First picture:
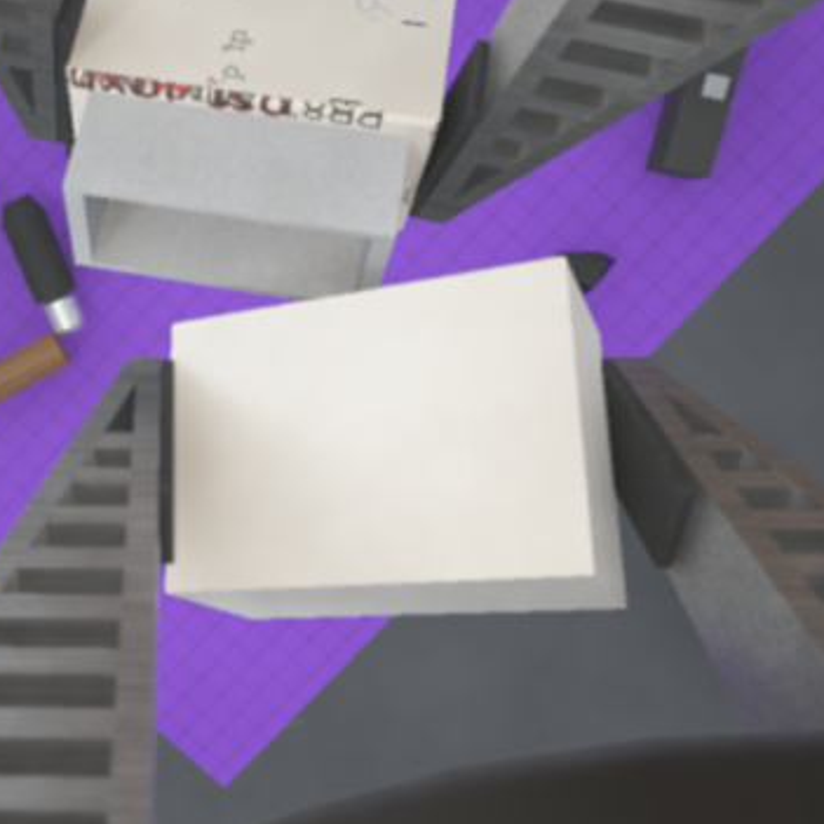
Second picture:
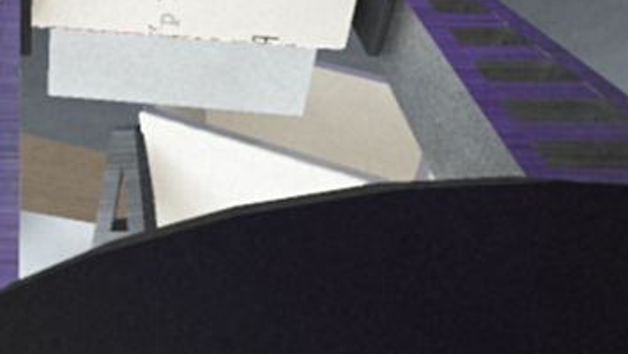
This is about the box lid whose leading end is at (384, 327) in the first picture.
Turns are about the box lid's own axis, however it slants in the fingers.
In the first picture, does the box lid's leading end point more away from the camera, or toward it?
away

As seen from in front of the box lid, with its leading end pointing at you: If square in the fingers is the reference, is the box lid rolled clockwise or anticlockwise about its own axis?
clockwise
